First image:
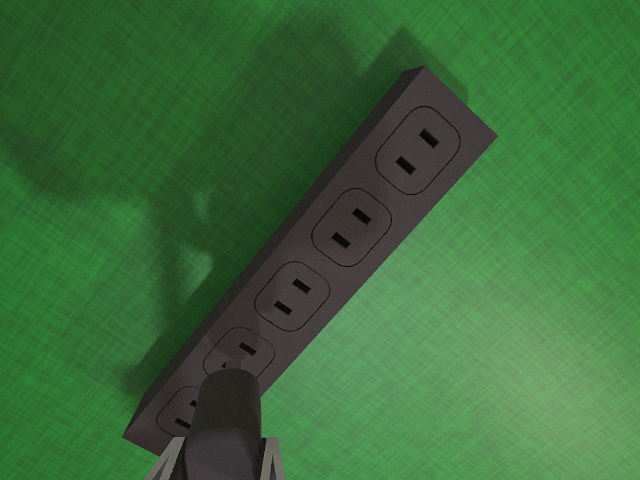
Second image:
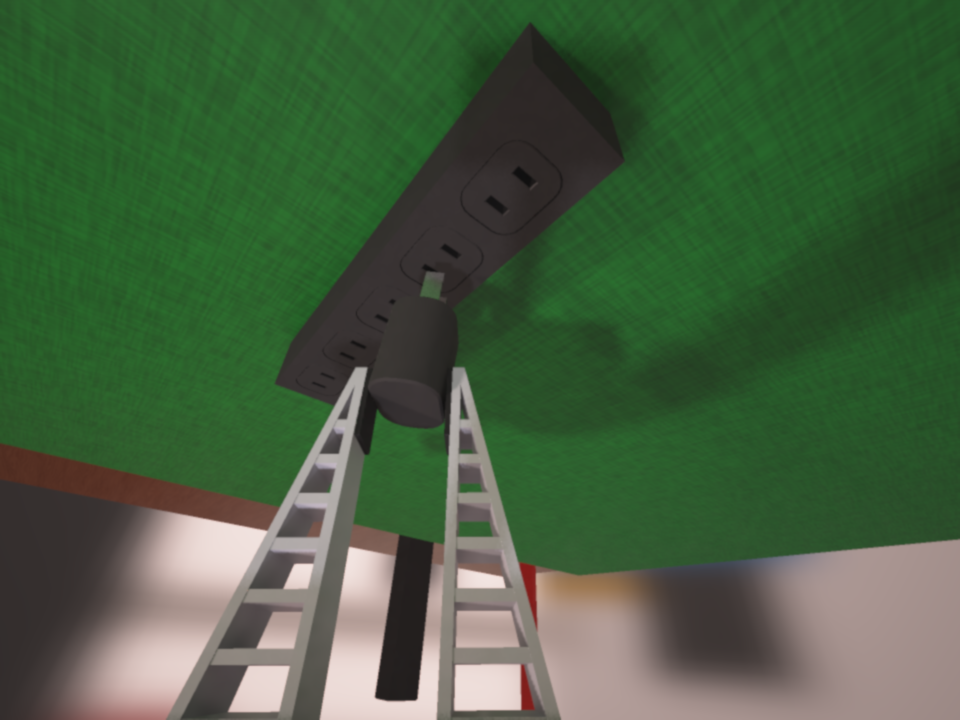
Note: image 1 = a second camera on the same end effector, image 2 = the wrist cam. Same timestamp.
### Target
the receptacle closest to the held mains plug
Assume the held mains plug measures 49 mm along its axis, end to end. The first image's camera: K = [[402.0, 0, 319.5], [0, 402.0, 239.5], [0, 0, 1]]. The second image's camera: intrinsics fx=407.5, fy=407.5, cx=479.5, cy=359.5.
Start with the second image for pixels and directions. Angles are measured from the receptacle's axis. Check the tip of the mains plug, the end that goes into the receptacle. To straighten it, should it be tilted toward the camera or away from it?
Away from it
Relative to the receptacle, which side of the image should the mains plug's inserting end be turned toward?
Left
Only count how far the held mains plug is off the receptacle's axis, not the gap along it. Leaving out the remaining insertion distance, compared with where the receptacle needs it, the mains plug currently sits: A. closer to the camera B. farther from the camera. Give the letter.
B
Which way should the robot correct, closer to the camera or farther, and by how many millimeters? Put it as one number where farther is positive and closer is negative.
-0.8 mm
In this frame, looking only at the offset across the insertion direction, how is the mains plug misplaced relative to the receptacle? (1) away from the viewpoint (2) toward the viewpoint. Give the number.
1
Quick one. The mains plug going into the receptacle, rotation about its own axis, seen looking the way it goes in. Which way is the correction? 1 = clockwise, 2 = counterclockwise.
1
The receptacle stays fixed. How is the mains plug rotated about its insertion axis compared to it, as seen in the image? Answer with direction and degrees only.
counterclockwise 39 degrees
